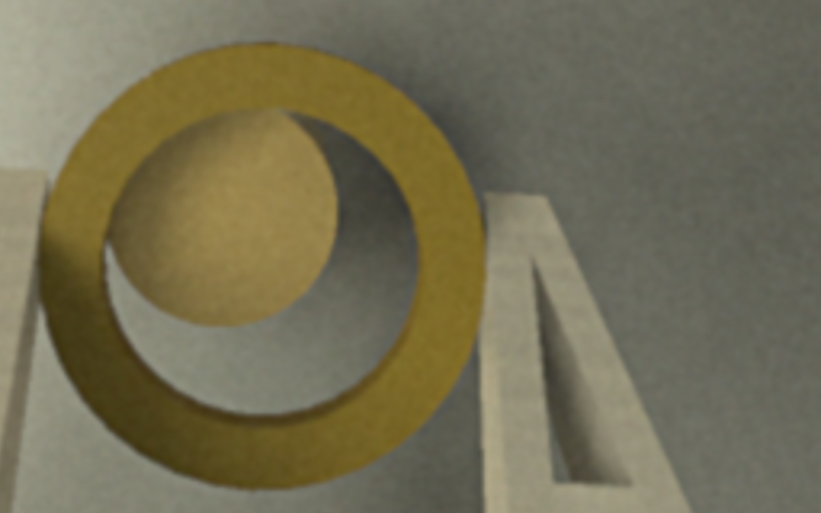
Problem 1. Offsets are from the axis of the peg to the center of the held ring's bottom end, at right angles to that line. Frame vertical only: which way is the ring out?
Toward the bottom

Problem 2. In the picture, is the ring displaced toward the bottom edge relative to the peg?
Yes

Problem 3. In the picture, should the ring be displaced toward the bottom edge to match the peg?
No

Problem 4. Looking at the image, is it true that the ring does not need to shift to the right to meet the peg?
Yes

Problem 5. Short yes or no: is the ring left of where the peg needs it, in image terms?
No
